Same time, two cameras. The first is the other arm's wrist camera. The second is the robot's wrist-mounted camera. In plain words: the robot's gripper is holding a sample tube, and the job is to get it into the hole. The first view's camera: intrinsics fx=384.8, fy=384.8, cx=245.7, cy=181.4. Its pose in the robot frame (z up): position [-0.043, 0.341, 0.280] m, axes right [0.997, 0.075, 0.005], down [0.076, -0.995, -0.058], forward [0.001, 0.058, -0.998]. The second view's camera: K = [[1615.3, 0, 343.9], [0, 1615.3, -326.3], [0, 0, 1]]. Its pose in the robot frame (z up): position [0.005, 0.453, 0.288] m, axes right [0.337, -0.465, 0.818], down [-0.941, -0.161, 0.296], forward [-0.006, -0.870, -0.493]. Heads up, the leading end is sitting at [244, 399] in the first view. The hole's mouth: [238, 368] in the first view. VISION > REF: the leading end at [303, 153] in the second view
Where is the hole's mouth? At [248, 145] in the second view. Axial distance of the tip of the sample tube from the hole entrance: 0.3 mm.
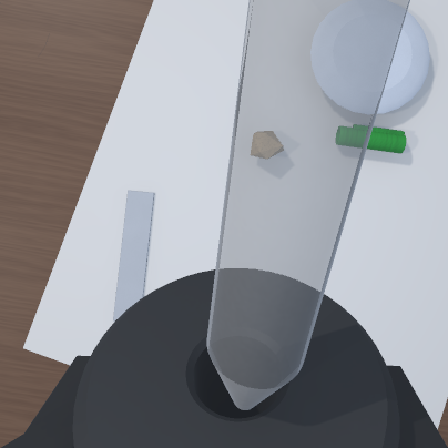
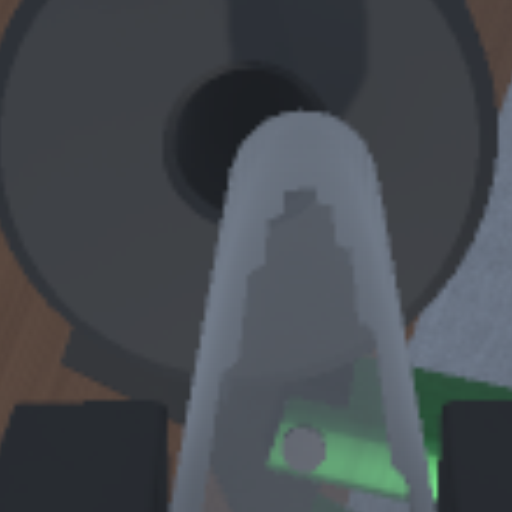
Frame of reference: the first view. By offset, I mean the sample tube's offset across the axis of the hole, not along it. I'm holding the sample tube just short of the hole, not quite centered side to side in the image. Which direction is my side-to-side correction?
Leftward.

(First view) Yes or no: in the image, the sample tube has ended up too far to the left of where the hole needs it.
No

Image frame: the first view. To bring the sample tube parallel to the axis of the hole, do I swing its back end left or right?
left

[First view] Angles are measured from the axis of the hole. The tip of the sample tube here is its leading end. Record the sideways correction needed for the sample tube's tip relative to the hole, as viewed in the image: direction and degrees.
Right, 5.8°

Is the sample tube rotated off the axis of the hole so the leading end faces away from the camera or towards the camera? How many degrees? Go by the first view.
1.8 degrees towards

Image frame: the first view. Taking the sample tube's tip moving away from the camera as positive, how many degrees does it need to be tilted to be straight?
1.8°

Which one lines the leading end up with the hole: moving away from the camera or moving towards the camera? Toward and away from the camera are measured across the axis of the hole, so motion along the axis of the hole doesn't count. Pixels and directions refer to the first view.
away

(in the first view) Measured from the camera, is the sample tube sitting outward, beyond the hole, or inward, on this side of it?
Inward

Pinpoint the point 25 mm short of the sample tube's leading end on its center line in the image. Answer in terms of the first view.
[272, 265]

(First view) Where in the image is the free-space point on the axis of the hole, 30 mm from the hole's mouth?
[243, 210]

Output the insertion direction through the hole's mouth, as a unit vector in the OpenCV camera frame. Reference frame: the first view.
[-0.03, 0.88, 0.47]

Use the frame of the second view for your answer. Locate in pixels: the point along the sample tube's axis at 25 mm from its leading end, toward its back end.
[303, 228]

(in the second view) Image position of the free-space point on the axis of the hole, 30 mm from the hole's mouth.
[233, 278]

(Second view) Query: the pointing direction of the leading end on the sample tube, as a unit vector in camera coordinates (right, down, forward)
[-0.02, 0.05, 1.00]

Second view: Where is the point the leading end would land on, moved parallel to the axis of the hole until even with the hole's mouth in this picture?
[303, 152]

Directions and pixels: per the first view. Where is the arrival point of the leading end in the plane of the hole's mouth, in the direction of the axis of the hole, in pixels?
[244, 400]
